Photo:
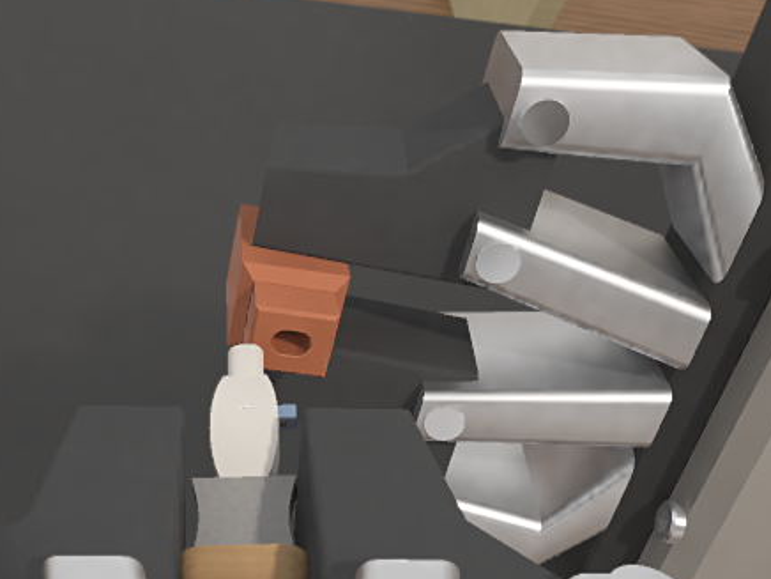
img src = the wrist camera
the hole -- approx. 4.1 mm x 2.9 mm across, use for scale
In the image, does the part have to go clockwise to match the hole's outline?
Yes.

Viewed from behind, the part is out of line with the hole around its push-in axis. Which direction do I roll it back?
Clockwise

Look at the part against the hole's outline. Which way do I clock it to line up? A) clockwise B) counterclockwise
A

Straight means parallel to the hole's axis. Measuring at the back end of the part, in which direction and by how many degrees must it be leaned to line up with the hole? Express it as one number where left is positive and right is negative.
-2°

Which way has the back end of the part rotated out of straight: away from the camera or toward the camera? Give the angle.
Away from the camera, 11°

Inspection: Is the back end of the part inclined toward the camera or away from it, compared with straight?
The back end is inclined 11° away from the camera.

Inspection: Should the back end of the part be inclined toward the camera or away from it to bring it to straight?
The back end should be inclined 11° toward the camera.

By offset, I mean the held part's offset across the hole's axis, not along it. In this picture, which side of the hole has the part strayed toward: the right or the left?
It has strayed toward the left.
